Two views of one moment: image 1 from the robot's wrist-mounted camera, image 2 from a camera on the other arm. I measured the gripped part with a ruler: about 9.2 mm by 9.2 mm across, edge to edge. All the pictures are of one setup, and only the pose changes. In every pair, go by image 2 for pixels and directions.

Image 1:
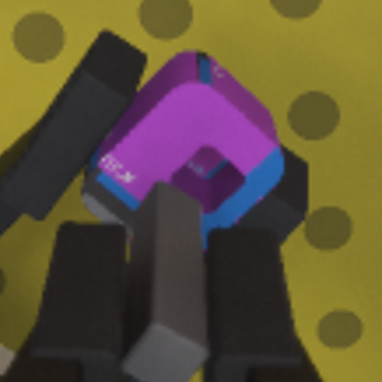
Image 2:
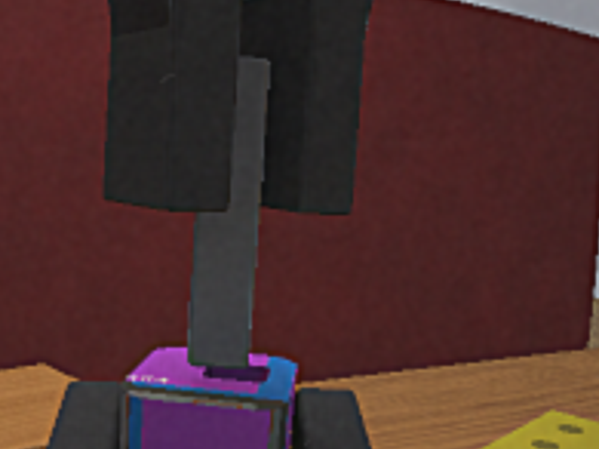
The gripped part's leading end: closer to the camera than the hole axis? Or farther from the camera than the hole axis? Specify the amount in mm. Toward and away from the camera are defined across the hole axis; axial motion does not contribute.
7.6 mm closer
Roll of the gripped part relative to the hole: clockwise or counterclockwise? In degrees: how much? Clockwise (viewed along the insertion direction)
11° counterclockwise
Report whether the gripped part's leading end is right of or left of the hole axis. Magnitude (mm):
3.3 mm left
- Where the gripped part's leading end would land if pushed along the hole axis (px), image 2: (215, 383)

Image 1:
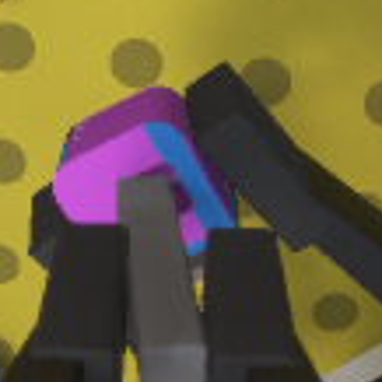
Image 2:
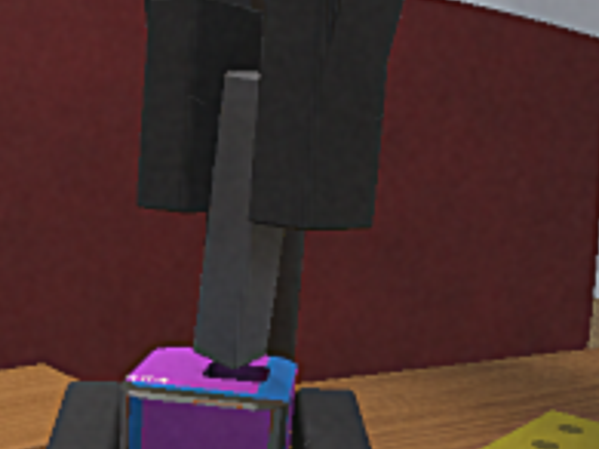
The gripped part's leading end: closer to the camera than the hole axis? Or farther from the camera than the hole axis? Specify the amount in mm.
1.9 mm farther
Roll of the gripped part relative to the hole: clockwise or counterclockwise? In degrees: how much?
29° clockwise
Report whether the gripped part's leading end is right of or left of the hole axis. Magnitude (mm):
1.5 mm left
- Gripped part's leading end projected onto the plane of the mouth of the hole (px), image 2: (228, 368)
